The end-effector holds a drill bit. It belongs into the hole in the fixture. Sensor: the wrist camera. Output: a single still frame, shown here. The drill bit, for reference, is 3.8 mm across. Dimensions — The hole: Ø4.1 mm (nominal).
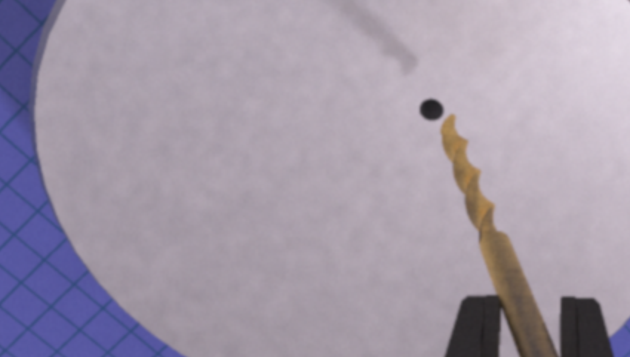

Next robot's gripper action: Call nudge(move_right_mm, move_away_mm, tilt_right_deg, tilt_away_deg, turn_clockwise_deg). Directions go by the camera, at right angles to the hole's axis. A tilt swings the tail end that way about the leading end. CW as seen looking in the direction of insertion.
nudge(-2.7, 5.1, -10, 7, 0)
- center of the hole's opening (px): (431, 109)
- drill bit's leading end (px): (448, 124)
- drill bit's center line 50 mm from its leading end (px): (521, 312)
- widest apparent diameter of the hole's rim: 25 px
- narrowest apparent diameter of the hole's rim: 22 px
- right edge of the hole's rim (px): (443, 110)
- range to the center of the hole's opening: 15.8 cm
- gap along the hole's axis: 13 mm
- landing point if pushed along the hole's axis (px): (449, 82)
